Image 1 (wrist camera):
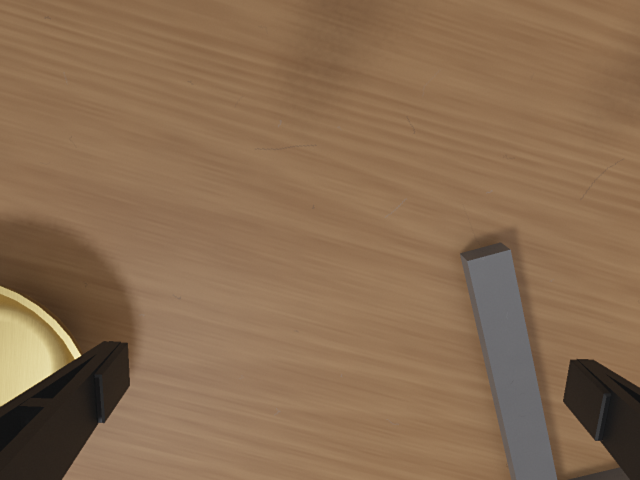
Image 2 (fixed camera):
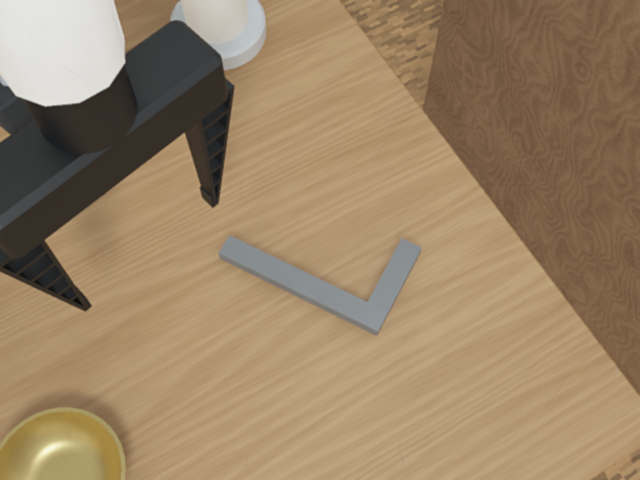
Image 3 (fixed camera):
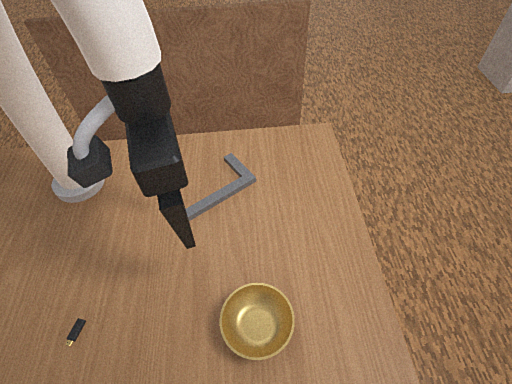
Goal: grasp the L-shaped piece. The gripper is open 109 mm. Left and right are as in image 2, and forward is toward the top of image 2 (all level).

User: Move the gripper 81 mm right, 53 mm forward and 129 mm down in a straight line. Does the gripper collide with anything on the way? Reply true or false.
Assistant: true
